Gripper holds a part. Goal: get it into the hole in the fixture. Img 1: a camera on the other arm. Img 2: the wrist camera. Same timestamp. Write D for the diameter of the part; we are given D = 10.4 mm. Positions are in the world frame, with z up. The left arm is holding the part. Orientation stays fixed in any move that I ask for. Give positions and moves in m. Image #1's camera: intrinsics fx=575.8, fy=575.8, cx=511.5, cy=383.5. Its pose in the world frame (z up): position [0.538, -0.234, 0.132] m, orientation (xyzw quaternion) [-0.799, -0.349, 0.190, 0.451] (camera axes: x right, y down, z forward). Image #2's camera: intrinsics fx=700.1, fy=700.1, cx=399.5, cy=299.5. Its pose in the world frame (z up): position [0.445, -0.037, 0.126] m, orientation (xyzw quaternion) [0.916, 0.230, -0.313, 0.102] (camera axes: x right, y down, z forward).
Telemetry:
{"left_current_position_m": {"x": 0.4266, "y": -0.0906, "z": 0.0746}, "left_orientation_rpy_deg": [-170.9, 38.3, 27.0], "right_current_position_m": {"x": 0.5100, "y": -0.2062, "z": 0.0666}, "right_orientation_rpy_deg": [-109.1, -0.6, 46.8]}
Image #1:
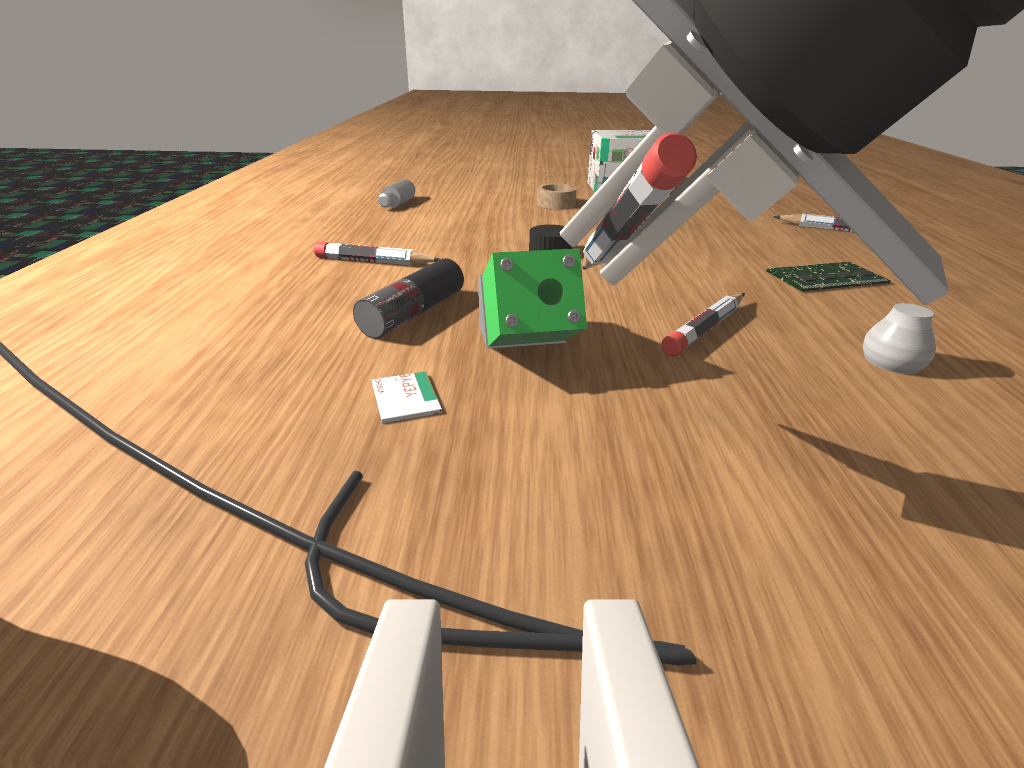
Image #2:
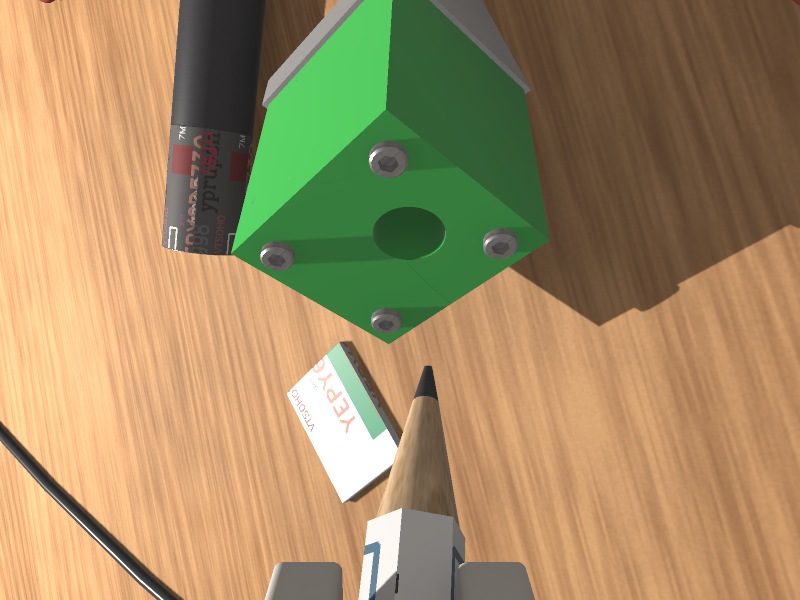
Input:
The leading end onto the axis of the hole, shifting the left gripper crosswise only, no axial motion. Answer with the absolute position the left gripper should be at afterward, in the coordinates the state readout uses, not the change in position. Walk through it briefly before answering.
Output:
Now at {"x": 0.4266, "y": -0.0906, "z": 0.0746}
Move by {"x": -0.0024, "y": -0.0059, "z": -0.0018}
x: 0.4266 - 0.0024 = 0.4242
y: -0.0906 - 0.0059 = -0.0965
z: 0.0746 - 0.0018 = 0.0728
Answer: {"x": 0.4242, "y": -0.0965, "z": 0.0728}
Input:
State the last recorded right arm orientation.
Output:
[-109.1, -0.6, 46.8]
